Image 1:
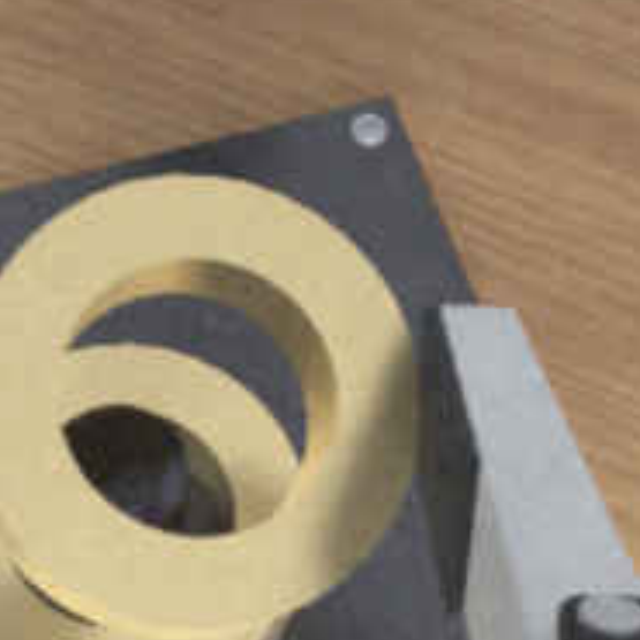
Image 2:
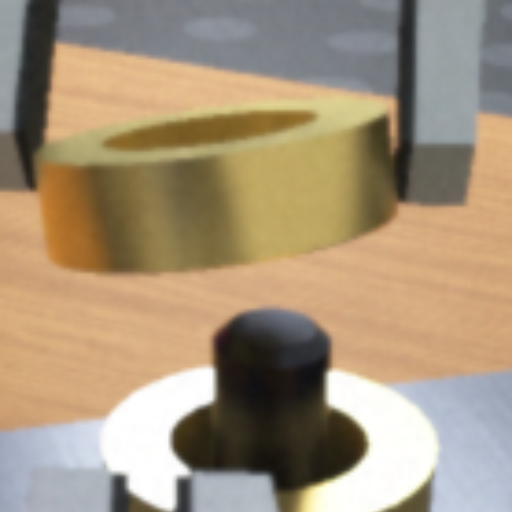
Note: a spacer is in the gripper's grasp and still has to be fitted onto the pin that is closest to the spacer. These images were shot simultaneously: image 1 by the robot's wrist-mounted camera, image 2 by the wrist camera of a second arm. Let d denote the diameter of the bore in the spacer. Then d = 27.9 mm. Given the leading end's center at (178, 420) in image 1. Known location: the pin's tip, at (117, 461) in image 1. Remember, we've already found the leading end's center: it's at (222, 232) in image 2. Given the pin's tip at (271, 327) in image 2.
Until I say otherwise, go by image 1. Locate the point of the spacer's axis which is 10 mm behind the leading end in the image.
(193, 401)
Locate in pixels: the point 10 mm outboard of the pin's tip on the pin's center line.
(115, 426)
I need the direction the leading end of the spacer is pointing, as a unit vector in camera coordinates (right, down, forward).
[-0.18, 0.25, 0.95]
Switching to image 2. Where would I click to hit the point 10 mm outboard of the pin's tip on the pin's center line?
(273, 257)
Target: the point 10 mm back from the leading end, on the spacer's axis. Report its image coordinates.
(212, 155)
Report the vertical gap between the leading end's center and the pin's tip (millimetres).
13.0 mm
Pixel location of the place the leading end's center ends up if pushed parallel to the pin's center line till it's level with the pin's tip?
(221, 324)
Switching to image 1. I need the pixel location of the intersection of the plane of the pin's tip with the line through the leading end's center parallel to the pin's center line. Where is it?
(177, 467)
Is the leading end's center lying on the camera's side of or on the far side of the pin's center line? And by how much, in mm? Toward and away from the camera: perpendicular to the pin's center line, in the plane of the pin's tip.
camera's side, 0.8 mm
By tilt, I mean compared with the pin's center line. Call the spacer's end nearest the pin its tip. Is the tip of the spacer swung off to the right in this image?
No.
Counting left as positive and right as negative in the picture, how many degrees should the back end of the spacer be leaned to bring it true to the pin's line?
8°
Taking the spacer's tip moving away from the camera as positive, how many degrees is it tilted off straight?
12°
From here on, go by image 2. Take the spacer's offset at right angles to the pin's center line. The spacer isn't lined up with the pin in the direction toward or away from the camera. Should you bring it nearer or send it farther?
Nearer
